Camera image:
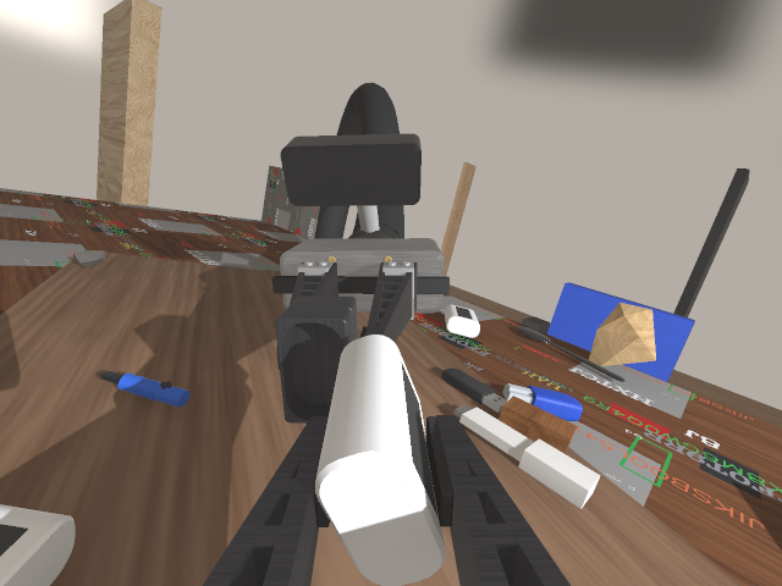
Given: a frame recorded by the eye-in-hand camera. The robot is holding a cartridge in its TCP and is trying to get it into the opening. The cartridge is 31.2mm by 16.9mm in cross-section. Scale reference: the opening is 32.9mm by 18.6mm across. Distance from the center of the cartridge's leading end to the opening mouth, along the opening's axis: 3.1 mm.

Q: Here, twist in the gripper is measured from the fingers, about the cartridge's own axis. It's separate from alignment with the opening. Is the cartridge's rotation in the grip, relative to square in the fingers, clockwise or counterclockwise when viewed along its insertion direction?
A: Counterclockwise

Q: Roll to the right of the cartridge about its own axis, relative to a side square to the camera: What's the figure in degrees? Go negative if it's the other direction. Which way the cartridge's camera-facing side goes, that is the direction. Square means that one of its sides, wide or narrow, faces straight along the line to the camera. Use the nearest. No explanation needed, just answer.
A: -20.6

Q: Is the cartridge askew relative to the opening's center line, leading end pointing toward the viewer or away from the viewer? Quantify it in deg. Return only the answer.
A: Toward, 1.2°

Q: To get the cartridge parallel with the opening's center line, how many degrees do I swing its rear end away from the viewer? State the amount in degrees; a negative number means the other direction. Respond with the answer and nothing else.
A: -1.2

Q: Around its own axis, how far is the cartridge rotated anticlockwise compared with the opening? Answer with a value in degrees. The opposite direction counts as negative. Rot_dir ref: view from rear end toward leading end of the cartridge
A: 20.4

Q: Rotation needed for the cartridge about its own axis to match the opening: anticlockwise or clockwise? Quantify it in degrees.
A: Clockwise, 20.4°

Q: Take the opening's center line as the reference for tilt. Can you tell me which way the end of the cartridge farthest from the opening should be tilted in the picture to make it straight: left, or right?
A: Left

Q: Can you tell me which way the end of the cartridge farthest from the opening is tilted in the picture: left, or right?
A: Right
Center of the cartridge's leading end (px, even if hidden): (381, 382)
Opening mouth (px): (313, 374)
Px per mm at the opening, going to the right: 3.3
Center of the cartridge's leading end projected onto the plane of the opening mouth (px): (382, 376)
